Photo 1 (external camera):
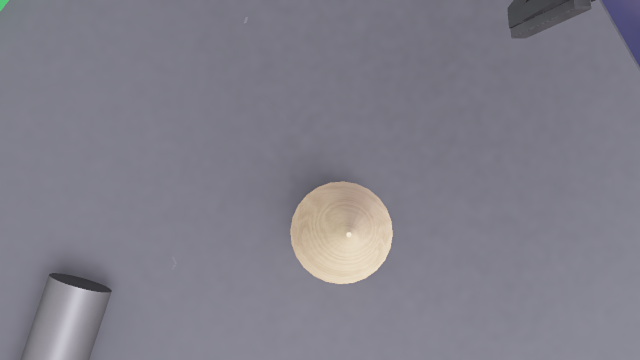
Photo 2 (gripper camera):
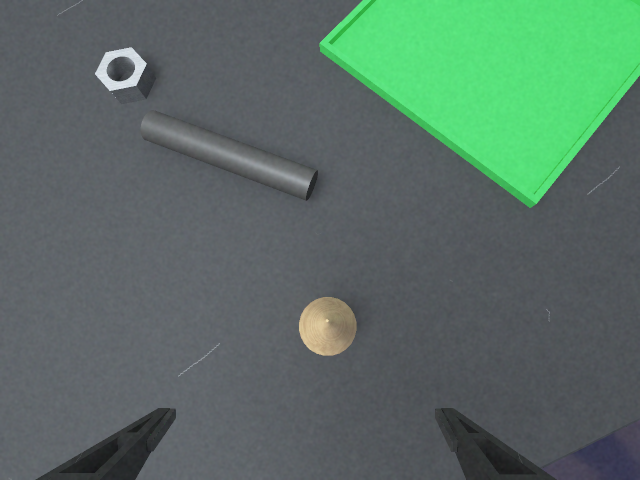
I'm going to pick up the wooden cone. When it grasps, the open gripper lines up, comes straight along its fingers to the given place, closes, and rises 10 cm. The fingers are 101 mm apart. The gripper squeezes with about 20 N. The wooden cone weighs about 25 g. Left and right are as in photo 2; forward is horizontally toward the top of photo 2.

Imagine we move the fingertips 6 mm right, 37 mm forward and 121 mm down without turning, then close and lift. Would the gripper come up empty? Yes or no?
No

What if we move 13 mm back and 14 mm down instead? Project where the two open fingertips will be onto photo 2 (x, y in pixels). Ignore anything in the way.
(185, 440) and (428, 440)

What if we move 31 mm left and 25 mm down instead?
(129, 403) and (352, 403)

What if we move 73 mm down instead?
(222, 391) and (402, 391)

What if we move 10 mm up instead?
(166, 417) and (441, 417)

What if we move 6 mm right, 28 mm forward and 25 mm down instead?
(213, 339) and (430, 338)

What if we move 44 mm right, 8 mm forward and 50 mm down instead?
(297, 380) and (496, 380)
